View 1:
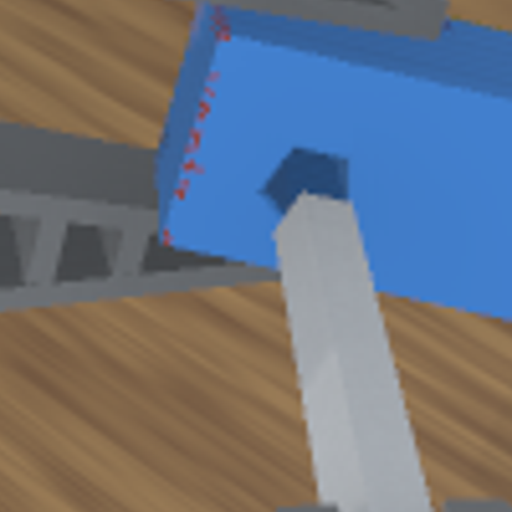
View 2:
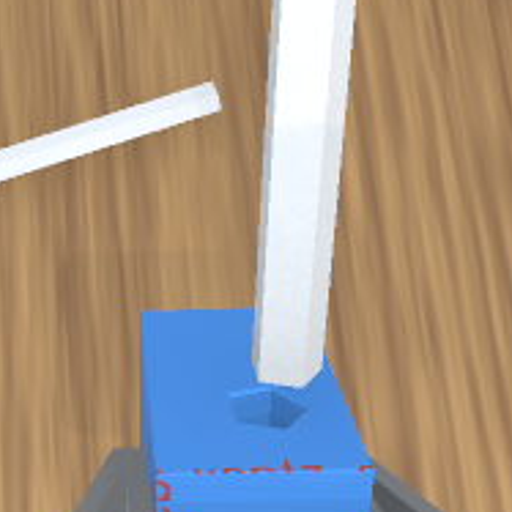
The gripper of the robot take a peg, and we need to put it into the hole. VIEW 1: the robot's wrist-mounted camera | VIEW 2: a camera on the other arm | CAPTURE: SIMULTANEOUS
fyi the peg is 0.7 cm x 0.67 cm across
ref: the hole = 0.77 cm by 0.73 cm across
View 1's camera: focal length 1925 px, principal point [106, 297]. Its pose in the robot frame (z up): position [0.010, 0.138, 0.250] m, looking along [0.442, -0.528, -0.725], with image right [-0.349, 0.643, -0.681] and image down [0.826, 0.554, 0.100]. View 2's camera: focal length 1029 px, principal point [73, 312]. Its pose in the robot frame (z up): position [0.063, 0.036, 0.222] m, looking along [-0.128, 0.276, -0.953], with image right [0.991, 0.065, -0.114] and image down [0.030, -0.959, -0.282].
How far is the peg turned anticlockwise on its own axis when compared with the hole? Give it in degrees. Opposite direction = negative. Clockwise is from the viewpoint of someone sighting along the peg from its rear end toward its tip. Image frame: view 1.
0
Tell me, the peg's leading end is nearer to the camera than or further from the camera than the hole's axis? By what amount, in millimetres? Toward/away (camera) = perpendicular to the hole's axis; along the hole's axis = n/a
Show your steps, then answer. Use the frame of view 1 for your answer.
View 1: tip at [317, 228], hole at [310, 189]
View 2: tip at [284, 370], hole at [265, 406]
Let g be the gap along the axis, d the offset away from view 1's camera, and s the offset to the right in view 1
s ≈ -0.2 mm
In view 1 it looks 3.4 mm out along the axis: 0.43 g + 0.9 d = 3.4
In view 2 it looks 3.8 mm out along the axis: 0.85 g + 0.33 d + 0.42 s = 3.8
Solving: g = 3.8 mm, d = 2.0 mm
Answer: further, 2.0 mm
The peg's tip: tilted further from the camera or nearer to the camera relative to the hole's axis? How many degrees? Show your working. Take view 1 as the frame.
Tip at [317, 228]
30 mm back along its center line: [357, 415]
If it were straight, that would be at [357, 414]
The difference has a component of 1.0 px further from the camera
At about 11.92 px/mm, that's 1.0 / 11.92 = 0.1 mm
Its rear end leans asin(0.1 / 30) = 0° that way
Answer: 0°
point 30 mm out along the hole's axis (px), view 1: [348, 364]
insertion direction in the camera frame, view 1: [0.00, -0.47, 0.88]
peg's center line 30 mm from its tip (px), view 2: [306, 73]
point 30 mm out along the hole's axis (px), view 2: [283, 118]
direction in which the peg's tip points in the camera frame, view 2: [0.03, 0.89, 0.45]
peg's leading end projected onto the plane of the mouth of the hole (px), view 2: [282, 402]
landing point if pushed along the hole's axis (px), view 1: [312, 209]
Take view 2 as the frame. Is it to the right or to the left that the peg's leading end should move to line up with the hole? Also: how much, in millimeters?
left, 1.6 mm
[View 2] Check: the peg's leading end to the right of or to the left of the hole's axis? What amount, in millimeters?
right, 1.6 mm
